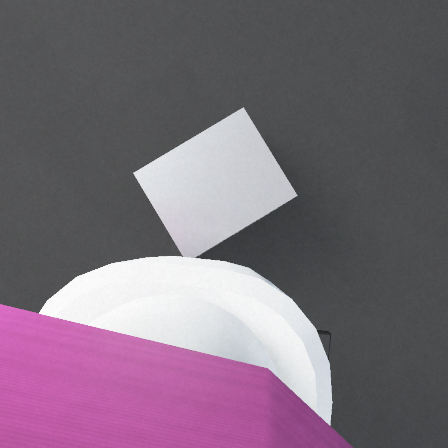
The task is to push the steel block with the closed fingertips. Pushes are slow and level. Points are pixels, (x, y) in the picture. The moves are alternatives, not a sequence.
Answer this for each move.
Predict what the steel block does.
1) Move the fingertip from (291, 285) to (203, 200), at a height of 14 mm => It slides, and turns clockwise by about 30° (seen from above).
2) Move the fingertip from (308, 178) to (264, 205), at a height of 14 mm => It slides, and turns clockwise by about 20° (seen from above).
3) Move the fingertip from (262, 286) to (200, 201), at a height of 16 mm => It slides, and turns clockwise by about 35° (seen from above).
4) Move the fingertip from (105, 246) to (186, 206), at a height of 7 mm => It slides along with almost no turn.
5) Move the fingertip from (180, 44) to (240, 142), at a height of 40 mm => It slides, and turns clockwise by about 25° (seen from above).
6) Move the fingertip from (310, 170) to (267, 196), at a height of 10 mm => It slides, and turns clockwise by about 15° (seen from above).
